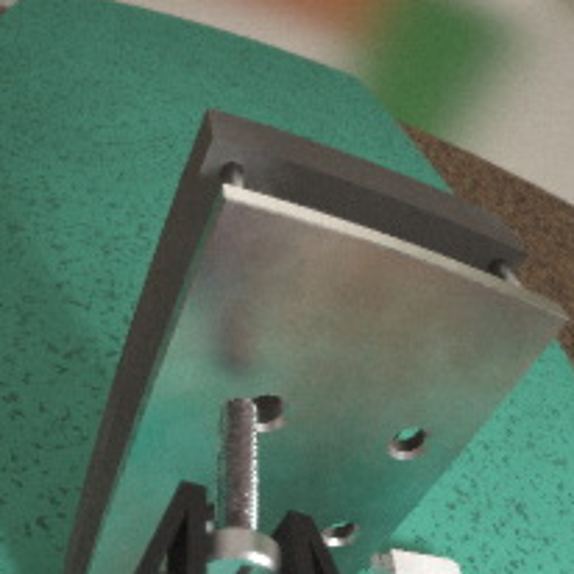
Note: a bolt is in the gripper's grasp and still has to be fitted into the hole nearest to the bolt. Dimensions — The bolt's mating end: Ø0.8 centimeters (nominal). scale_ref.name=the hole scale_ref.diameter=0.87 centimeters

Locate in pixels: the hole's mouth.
(265, 414)
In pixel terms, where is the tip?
(238, 411)
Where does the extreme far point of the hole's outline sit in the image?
(267, 427)
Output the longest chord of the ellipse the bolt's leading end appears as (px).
38 px
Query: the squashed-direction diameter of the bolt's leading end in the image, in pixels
28 px
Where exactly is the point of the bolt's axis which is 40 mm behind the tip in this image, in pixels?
(235, 571)
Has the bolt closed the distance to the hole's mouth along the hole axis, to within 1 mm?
No
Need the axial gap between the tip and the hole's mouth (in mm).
7.1 mm
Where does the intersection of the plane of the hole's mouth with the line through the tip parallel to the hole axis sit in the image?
(235, 387)
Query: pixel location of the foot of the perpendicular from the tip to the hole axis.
(269, 437)
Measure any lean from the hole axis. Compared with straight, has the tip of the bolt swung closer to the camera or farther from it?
farther
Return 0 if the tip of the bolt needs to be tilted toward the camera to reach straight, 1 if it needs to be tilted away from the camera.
0
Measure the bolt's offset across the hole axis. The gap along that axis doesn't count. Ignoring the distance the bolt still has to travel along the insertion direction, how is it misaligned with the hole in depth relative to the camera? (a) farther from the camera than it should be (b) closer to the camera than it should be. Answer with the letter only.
b
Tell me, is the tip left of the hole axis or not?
Yes
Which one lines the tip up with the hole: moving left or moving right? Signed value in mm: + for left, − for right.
-5.5
